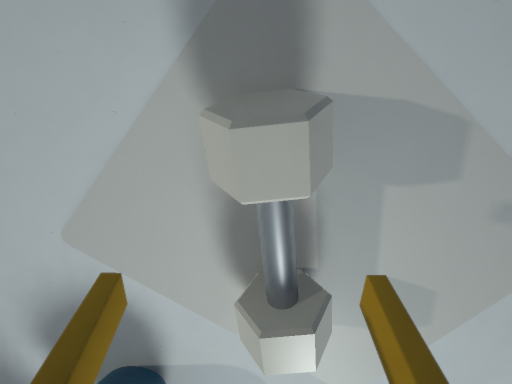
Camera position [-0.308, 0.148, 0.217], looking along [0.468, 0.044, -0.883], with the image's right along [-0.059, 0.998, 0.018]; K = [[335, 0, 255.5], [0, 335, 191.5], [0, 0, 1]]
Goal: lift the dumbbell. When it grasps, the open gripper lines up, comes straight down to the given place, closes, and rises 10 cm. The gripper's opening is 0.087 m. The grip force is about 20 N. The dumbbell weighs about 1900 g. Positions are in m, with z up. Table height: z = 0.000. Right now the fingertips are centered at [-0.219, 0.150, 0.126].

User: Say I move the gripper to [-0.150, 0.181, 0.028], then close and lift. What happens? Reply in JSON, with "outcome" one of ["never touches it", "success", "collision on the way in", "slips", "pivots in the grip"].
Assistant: {"outcome": "pivots in the grip"}

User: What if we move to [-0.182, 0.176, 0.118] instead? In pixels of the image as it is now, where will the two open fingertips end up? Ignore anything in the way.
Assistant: [200, 341] and [396, 342]

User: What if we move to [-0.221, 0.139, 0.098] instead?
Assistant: [118, 238] and [319, 241]

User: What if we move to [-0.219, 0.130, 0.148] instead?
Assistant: [29, 340] and [317, 341]

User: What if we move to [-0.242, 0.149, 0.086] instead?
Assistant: [143, 183] and [342, 187]

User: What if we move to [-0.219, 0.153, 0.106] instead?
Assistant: [148, 254] and [355, 256]

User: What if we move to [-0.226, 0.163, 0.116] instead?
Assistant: [165, 256] and [392, 259]

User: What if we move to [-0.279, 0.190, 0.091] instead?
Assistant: [243, 104] and [472, 109]

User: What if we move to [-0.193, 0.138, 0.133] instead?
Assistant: [94, 352] and [322, 353]
